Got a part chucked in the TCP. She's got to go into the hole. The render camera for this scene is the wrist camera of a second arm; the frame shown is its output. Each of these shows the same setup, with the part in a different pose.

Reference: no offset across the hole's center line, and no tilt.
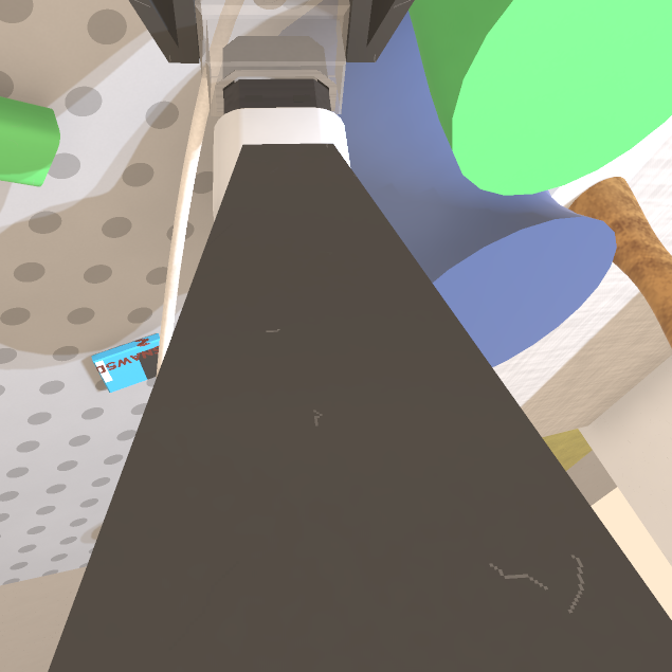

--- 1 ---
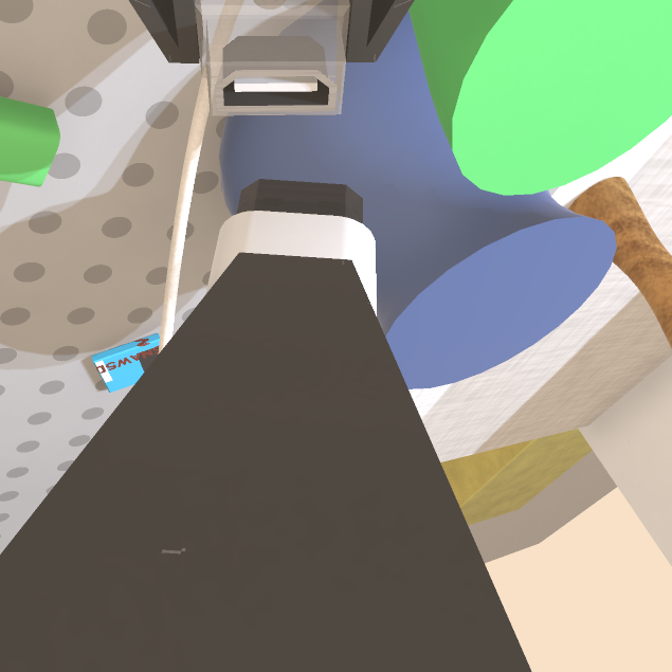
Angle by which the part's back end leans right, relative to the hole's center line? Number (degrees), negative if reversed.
-6.6

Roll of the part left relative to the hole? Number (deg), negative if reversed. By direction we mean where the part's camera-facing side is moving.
-0.2

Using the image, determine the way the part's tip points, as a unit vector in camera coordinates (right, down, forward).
[0.04, -0.70, 0.71]
